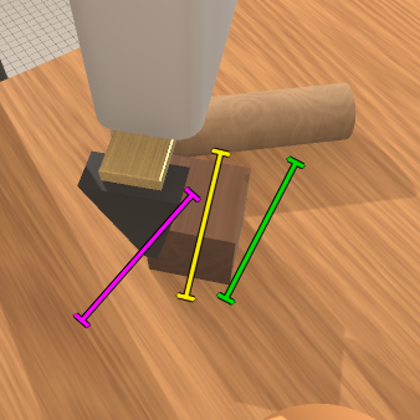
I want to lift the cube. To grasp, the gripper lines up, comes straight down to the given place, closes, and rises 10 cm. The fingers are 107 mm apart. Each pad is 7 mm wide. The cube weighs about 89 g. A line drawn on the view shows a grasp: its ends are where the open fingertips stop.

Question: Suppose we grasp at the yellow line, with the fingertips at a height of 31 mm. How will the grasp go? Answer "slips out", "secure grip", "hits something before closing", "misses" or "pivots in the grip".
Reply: secure grip
